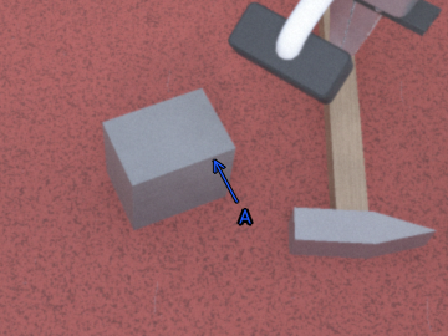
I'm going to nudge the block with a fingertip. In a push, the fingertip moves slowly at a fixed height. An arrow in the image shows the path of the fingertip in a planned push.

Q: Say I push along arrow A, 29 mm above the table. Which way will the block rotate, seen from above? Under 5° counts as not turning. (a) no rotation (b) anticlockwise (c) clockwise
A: b
